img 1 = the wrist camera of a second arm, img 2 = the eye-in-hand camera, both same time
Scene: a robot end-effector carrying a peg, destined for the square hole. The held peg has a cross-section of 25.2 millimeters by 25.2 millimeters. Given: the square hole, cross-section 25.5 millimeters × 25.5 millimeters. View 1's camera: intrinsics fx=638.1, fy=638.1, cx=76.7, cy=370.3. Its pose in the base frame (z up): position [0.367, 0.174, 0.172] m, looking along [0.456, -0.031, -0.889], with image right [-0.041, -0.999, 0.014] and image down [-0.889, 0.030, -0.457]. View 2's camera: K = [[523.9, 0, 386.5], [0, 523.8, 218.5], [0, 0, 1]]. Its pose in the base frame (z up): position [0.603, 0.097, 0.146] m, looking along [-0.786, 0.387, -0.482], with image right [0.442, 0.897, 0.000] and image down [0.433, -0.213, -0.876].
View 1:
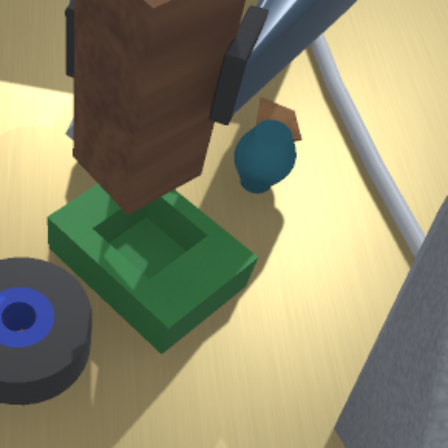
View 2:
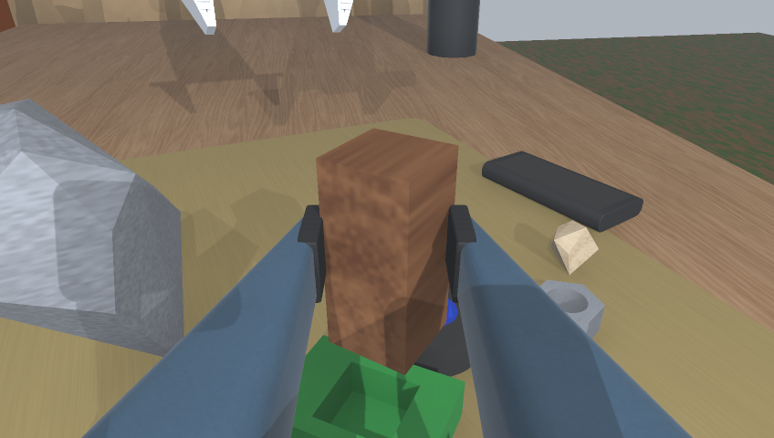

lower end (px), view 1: [136, 165]
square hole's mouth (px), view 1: [150, 231]
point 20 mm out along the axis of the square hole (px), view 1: [158, 186]
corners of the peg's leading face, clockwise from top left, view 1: [72, 156], [144, 120], [201, 174], [127, 215]
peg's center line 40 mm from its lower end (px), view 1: [154, 30]
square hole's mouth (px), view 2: [367, 400]
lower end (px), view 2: [388, 331]
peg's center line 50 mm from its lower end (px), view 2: [389, 176]
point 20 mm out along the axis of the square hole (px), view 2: [366, 352]
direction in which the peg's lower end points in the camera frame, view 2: [0.00, 0.88, 0.48]
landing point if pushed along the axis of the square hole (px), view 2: [388, 396]
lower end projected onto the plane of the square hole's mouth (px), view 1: [128, 229]
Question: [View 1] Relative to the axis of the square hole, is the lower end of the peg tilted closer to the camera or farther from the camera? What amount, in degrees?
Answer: 0 degrees
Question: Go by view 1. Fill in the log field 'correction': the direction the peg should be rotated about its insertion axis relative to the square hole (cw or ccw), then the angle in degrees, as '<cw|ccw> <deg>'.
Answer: ccw 6
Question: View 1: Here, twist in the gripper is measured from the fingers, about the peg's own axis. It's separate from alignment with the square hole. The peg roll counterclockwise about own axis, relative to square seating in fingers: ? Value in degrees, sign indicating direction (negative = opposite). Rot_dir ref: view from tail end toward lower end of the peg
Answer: -31
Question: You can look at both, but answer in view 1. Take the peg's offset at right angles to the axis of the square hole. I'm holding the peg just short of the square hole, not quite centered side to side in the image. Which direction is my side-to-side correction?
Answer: Rightward.
